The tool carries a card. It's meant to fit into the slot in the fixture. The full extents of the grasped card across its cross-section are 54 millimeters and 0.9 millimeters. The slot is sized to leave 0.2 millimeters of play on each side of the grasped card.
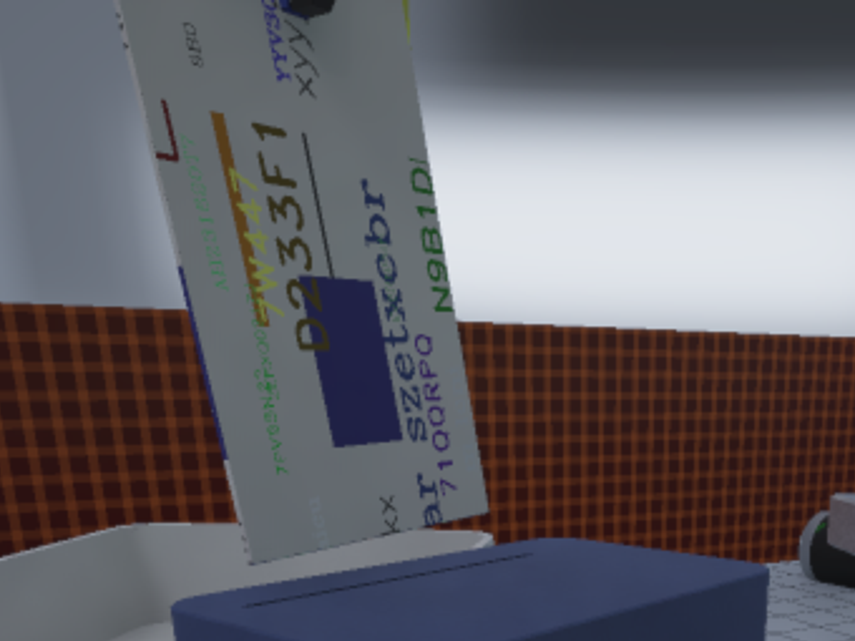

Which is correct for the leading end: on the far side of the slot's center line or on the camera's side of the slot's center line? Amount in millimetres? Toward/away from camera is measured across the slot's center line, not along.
9 mm to the far side
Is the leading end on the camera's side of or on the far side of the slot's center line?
far side
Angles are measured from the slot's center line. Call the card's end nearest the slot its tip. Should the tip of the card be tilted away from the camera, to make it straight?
Yes
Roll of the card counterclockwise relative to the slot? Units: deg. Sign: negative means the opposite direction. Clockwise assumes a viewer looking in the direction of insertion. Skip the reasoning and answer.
9
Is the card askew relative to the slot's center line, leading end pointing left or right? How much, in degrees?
8 degrees right
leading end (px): (385, 535)
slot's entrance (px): (406, 577)
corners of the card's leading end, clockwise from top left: (256, 564), (480, 514), (484, 513), (261, 563)
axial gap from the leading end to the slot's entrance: 5 mm
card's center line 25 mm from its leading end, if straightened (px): (374, 361)
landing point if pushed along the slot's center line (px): (387, 566)
